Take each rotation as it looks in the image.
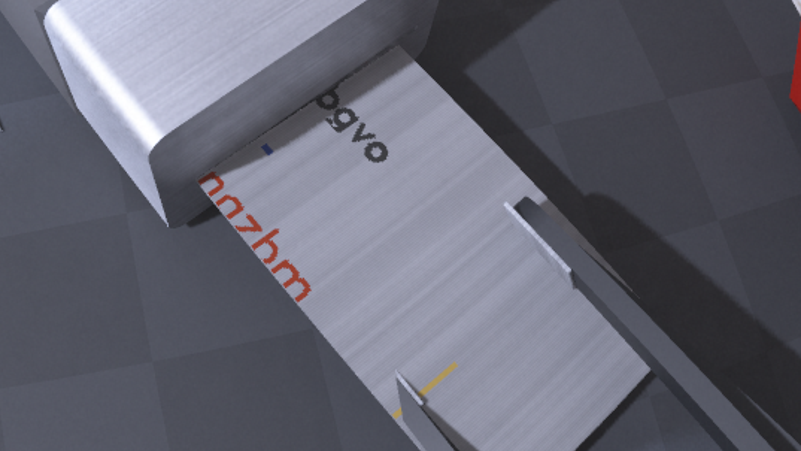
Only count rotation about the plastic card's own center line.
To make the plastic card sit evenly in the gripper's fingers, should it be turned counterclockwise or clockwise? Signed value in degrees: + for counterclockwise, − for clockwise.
25
